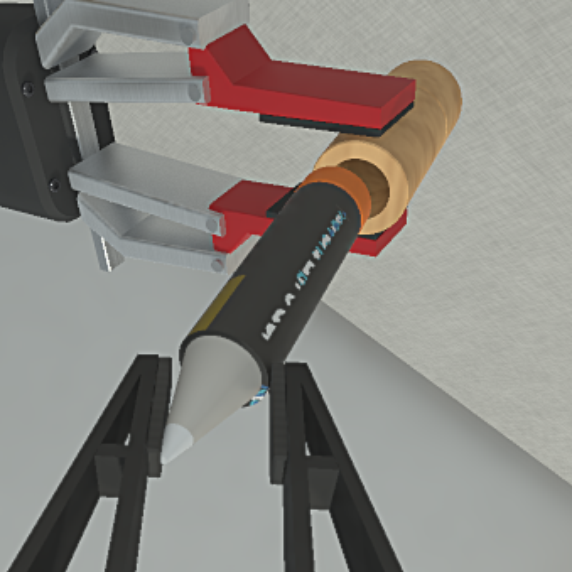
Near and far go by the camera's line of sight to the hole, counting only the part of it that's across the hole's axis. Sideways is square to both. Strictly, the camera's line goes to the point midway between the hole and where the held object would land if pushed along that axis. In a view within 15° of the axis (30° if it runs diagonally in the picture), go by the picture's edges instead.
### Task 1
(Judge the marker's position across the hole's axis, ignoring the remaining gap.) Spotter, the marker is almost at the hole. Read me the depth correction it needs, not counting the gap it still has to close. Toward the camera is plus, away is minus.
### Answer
-13.3 mm
